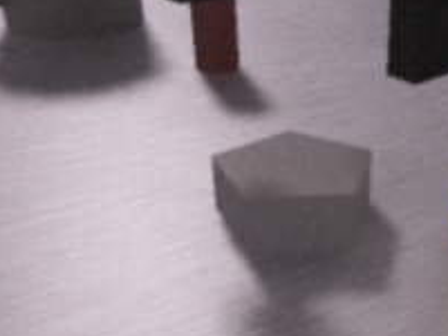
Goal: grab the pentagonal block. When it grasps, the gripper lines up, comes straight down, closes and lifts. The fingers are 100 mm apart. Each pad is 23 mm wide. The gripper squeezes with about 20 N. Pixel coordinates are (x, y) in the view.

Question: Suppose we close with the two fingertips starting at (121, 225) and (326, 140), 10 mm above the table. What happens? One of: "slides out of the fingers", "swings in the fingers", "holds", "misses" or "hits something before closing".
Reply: holds
